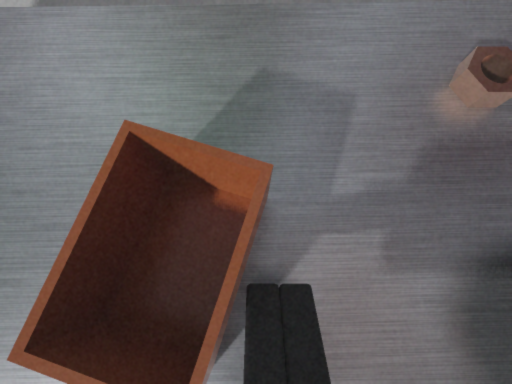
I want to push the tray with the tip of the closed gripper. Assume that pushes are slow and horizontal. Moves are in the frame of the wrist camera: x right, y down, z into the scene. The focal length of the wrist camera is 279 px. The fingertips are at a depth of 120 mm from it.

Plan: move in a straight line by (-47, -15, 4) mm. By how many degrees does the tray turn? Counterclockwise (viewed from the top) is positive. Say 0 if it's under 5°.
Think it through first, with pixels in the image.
The push goes from (278, 291) to (172, 254).
In the image, it goes mostly left.
The center of mass is at (176, 256). Projected to the push's height, it's at (170, 256).
The push's line passes through the center of mass.
Pushing left, through the center of mass, slides it with almost no turn.
Answer: 0

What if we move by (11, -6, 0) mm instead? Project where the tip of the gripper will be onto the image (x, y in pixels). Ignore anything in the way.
(303, 278)

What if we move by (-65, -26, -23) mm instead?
(95, 240)
